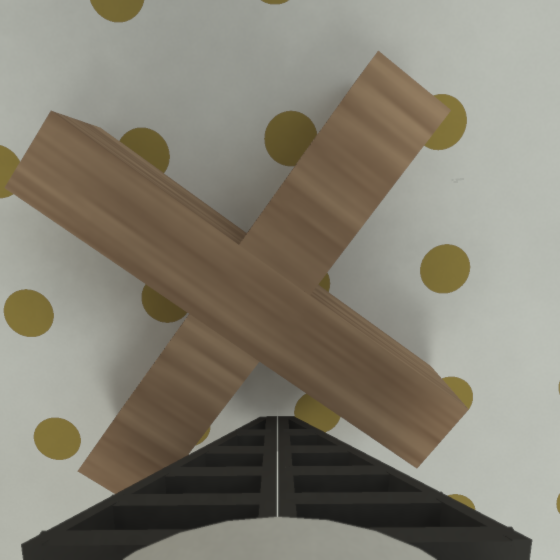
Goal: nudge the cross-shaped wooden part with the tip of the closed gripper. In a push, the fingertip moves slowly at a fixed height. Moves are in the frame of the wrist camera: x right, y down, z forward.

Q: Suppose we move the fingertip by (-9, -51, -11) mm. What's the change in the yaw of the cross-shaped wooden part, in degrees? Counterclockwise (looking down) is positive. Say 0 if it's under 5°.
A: 0

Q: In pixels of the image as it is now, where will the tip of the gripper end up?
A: (237, 236)

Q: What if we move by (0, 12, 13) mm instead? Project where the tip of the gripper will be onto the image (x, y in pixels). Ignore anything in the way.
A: (277, 474)

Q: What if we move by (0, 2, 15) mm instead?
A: (277, 433)
